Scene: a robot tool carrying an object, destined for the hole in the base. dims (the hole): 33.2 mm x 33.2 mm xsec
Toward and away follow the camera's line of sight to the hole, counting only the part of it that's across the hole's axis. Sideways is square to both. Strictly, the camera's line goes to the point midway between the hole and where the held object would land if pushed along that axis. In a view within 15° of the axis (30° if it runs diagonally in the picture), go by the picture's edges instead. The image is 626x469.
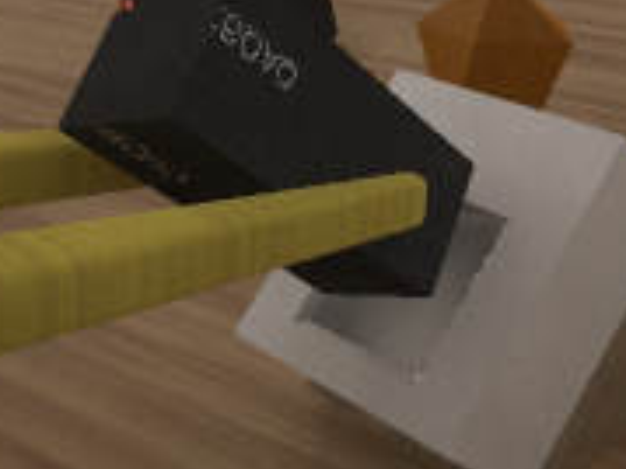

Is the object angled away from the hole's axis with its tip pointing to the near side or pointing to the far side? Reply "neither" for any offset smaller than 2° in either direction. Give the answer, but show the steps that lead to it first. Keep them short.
Tip at (399, 230)
50 mm back along its center line: (210, 91)
If it were straight, that would be at (221, 94)
The difference has a component of 11.0 px to the far side
At about 3.55 px/mm, that's 11.0 / 3.55 = 3.1 mm
Its rear end leans asin(3.1 / 50) = 4° that way, so its tip points to the near side
Answer: Near side

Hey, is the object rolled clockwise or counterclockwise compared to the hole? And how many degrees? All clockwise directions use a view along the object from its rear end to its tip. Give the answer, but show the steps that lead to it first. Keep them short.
Across its tip, its midline runs from (376, 296) to (420, 168)
Matched to the hole, that would run from (362, 292) to (435, 170)
So it's rolled about 17° counterclockwise
Answer: 17° counterclockwise

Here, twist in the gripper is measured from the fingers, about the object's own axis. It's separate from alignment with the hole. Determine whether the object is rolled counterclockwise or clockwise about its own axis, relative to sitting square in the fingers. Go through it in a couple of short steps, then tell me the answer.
Across its tip, its midline runs from (376, 296) to (420, 168)
Square in the fingers, that would run from (362, 292) to (435, 170)
So it's rolled about 17° counterclockwise
Answer: Counterclockwise

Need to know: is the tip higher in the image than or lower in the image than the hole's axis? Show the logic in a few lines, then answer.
Tip at (399, 230), hole at (397, 272)
Gap along the axis ≈ 6.0 mm
Pushed straight in, it lands at (416, 243)
Its miss has a component of 33.9 px toward the top of the picture
Scale that way ≈ 5.02 px/mm
Offset = 33.9 / 5.02 = 6.8 mm
Answer: Higher

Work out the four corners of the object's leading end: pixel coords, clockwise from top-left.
(369, 170), (475, 165), (432, 298), (324, 294)

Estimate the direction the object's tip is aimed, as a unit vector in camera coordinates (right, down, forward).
[0.49, 0.45, 0.74]

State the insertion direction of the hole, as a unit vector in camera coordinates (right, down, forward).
[0.44, 0.44, 0.78]

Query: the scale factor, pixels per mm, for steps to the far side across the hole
3.6

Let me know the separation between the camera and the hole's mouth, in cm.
22.7 cm

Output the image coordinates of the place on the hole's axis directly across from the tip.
(379, 259)

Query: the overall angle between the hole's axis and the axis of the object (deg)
4
